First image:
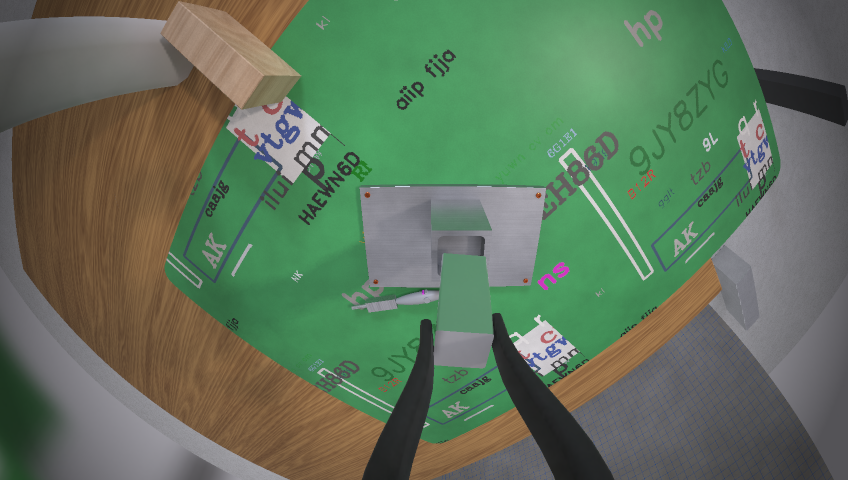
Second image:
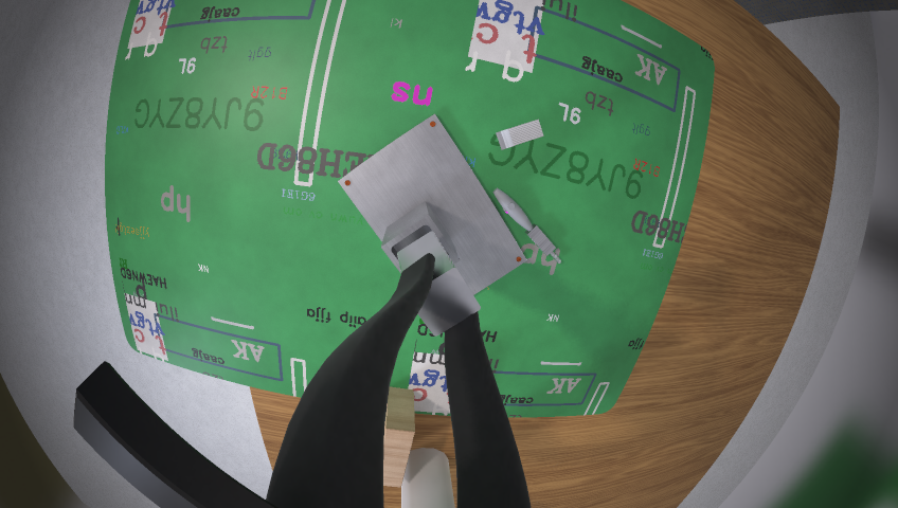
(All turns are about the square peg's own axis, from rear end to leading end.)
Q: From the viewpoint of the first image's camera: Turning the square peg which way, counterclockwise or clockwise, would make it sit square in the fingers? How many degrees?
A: counterclockwise, 7°

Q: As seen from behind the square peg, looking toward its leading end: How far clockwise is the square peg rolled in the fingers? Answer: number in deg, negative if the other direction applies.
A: 7

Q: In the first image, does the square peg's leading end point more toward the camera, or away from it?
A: away

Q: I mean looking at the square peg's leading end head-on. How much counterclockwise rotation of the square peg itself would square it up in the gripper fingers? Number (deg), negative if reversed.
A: -7
